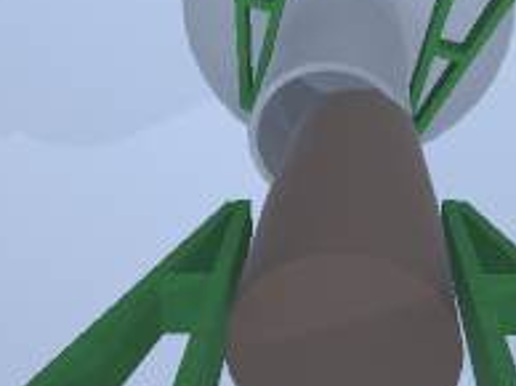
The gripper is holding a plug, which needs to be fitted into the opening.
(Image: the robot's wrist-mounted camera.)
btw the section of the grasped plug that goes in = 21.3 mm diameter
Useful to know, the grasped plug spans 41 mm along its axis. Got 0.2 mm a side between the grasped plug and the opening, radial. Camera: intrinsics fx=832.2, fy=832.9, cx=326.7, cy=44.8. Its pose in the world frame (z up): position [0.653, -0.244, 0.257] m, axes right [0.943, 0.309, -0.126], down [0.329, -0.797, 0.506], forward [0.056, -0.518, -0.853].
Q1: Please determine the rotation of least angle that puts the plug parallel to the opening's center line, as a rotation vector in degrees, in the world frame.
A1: [-2, 0, 0]
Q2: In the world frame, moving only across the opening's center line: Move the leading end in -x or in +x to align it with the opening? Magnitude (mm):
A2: -x, 3.2 mm
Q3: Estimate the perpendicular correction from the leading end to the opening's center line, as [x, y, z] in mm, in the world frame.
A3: [-3.2, -3.0, 0.6]
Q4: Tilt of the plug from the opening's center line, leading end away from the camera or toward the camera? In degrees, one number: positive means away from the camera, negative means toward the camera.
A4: -2
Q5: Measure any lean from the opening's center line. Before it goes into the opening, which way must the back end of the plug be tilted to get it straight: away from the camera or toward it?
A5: The back end must be tilted 2° toward the camera.
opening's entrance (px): (329, 139)
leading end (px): (356, 145)
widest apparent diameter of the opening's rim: 147 px
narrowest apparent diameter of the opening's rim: 132 px
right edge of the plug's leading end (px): (418, 151)
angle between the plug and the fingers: 9°
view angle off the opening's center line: 26°
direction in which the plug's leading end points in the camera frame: [0.06, -0.36, 0.93]
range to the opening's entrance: 12.3 cm
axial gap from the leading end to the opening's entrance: 5.4 mm
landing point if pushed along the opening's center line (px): (357, 128)
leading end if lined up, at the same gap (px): (327, 156)
